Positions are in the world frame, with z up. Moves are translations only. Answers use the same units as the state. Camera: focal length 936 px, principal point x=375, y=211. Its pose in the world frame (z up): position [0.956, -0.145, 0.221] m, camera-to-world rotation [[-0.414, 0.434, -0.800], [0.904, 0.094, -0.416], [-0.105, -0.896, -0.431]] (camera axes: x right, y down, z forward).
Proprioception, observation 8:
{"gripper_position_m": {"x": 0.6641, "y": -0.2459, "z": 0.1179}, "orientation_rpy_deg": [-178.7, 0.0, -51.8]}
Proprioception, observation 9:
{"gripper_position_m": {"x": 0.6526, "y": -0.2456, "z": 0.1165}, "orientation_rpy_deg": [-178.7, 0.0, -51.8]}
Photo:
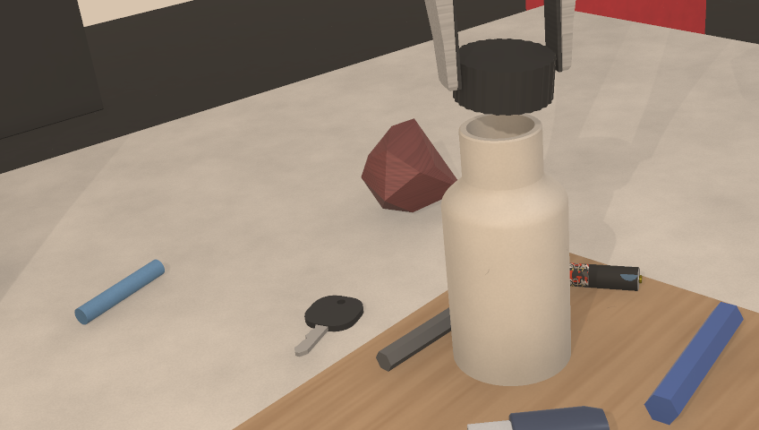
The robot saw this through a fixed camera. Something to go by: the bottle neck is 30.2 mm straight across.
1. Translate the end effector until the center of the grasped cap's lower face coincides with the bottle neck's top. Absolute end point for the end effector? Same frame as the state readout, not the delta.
{"x": 0.6534, "y": -0.2469, "z": 0.1054}

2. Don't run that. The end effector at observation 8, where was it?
{"x": 0.6641, "y": -0.2459, "z": 0.1179}
